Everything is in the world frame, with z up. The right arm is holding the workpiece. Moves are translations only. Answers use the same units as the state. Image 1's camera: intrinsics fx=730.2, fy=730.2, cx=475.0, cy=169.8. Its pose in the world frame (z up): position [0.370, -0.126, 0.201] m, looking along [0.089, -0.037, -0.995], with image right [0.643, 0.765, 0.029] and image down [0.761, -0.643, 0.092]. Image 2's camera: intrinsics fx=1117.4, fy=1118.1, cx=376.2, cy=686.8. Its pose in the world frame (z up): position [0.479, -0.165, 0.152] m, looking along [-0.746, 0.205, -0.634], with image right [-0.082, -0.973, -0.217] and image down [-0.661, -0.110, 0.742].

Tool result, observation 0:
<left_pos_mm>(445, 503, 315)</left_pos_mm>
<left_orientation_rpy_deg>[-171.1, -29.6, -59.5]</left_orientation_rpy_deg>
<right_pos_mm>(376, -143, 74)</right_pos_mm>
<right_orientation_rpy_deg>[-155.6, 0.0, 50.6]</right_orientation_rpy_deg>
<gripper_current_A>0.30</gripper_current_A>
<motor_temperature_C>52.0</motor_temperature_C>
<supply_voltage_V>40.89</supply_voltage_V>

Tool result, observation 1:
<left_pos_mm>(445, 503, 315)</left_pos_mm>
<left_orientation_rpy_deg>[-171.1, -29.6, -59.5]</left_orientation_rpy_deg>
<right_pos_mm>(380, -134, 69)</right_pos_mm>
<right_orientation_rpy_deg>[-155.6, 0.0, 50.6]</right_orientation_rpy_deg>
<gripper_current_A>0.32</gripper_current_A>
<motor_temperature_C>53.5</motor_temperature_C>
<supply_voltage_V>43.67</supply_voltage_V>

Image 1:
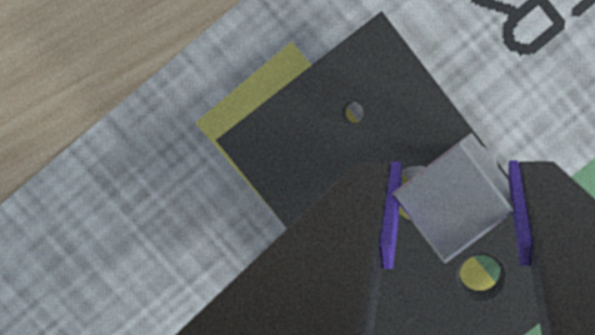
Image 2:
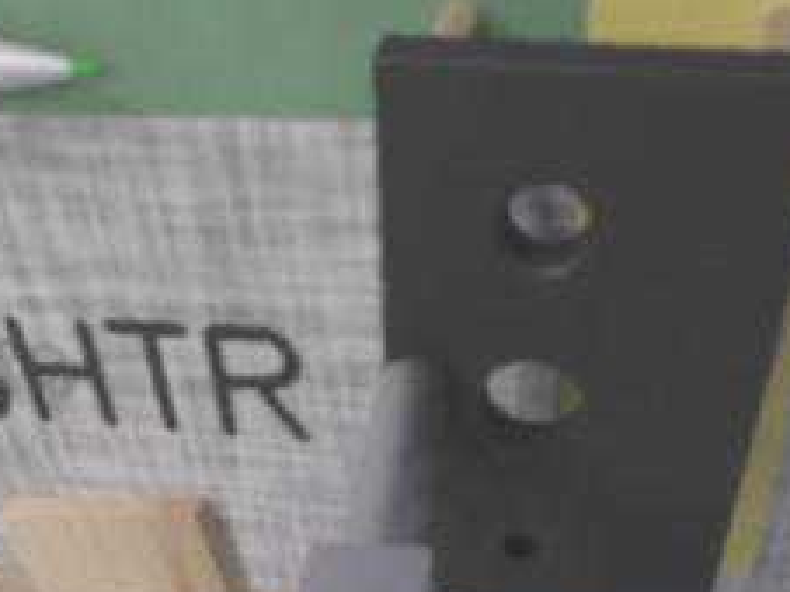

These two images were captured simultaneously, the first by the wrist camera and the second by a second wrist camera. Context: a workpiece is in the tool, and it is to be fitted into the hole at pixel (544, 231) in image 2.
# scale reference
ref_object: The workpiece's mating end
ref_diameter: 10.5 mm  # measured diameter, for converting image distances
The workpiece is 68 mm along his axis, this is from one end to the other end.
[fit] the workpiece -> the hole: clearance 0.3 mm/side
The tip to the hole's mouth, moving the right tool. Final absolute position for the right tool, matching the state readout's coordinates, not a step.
(403, -152, 67)

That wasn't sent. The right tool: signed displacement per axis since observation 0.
(4, 9, -5)

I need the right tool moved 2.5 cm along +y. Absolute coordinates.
(380, -109, 69)
